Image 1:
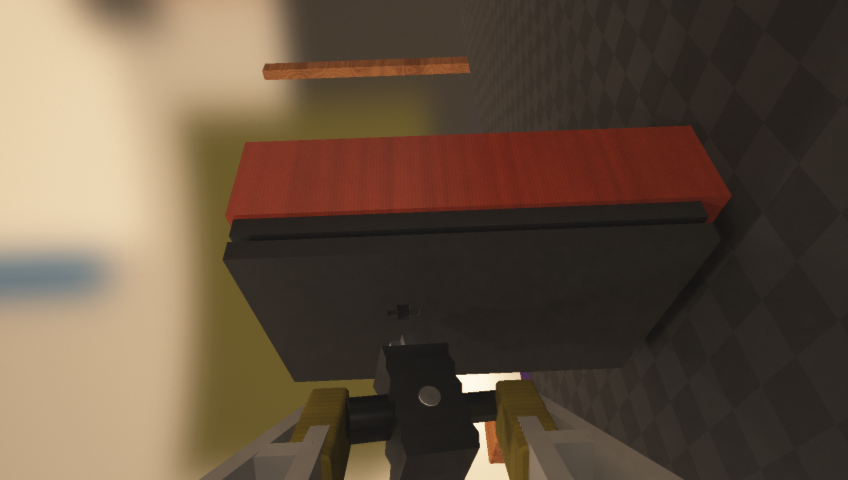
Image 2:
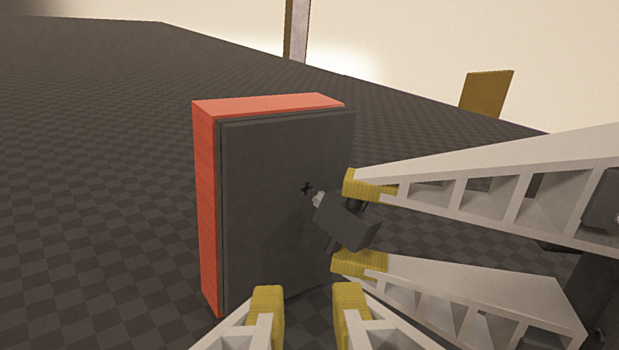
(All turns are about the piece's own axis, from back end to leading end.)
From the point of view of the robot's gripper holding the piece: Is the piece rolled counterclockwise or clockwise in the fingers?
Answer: clockwise
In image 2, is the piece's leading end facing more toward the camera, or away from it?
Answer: away
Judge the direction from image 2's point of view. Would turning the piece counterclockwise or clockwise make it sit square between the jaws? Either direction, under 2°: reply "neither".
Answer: counterclockwise
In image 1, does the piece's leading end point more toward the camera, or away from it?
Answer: away
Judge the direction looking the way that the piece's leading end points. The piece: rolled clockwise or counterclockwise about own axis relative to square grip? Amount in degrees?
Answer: 12.4° clockwise
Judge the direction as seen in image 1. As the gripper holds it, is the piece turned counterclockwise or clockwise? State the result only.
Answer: clockwise
